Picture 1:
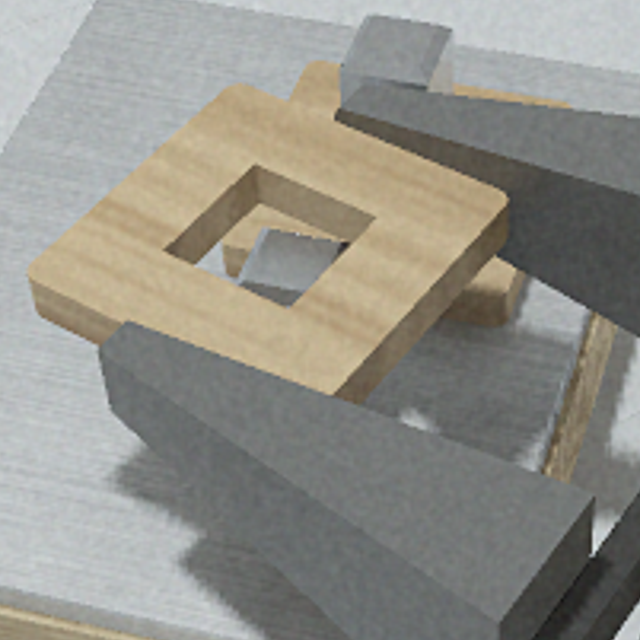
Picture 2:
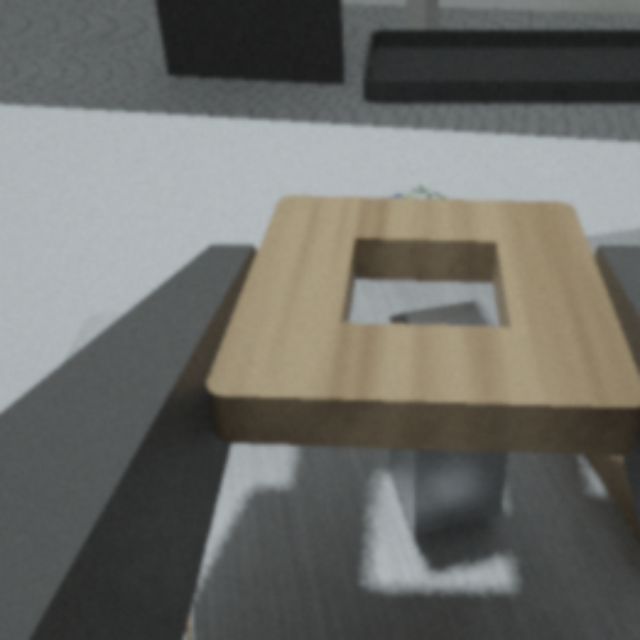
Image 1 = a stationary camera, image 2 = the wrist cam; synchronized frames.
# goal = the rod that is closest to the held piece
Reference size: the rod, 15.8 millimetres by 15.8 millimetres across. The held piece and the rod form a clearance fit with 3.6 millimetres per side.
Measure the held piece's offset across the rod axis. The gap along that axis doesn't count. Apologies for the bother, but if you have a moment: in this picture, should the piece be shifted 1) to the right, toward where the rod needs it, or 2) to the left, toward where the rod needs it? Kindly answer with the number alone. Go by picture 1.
1
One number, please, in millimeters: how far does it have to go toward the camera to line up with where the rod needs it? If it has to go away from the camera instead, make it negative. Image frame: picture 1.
-2.9 mm
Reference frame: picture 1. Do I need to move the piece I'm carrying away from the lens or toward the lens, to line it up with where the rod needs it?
I need to move it away from the lens.
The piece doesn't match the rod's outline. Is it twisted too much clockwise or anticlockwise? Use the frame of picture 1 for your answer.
clockwise
